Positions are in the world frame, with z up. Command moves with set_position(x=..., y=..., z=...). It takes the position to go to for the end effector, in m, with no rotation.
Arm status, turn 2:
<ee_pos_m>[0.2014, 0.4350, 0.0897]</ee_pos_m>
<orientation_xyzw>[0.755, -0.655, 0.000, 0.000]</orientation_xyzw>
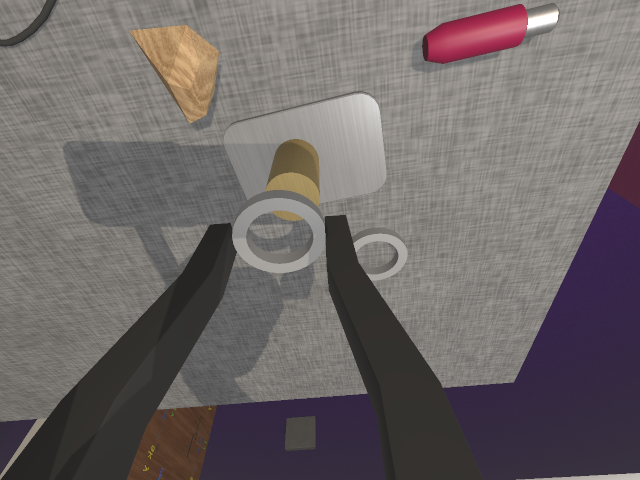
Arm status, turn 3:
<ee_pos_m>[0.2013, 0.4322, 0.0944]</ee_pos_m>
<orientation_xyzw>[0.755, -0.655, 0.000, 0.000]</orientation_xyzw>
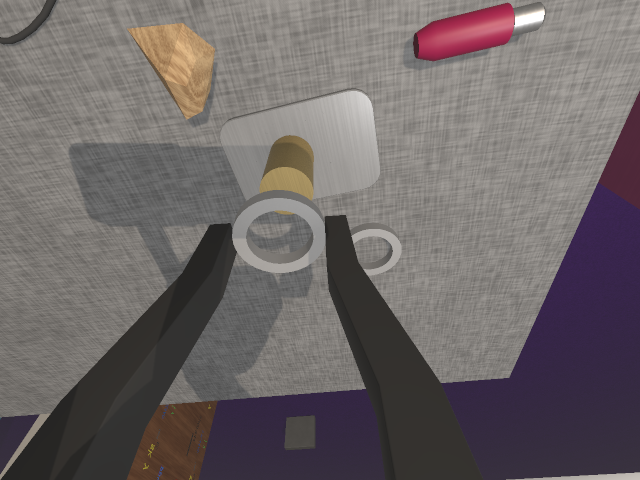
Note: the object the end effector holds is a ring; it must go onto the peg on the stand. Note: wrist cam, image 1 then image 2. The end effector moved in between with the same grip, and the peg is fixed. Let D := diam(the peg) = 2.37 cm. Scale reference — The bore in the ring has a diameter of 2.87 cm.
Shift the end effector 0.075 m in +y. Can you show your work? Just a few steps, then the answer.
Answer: Now at [0.2013, 0.4322, 0.0944]
Move by [0.0000, 0.0750, 0.0000]
x: 0.2013 + 0.0000 = 0.2013
y: 0.4322 + 0.0750 = 0.5072
z: 0.0944 + 0.0000 = 0.0944
Answer: set_position(x=0.2013, y=0.5072, z=0.0944)
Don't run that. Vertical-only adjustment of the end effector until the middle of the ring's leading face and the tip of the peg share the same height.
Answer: set_position(x=0.2013, y=0.4322, z=0.0863)
